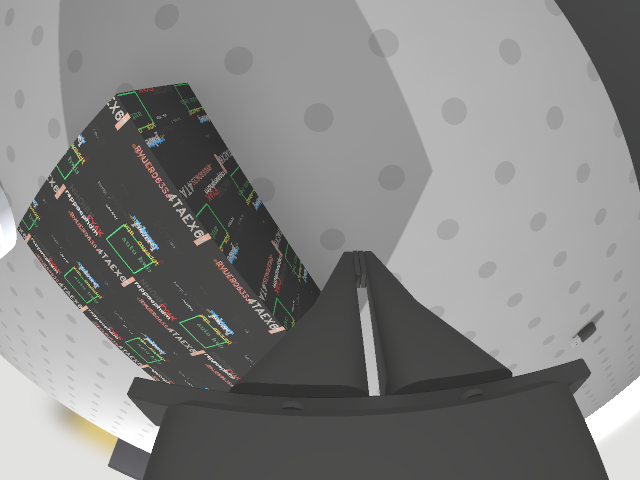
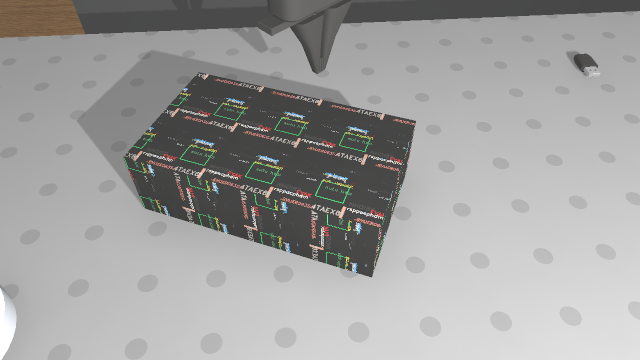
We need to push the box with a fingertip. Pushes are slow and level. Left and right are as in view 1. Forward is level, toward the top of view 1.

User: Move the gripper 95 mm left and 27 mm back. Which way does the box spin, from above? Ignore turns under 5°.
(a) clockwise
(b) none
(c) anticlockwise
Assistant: c

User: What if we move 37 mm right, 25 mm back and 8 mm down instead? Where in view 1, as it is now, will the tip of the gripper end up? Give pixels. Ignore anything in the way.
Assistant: (431, 293)

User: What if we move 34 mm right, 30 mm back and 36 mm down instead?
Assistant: (409, 266)
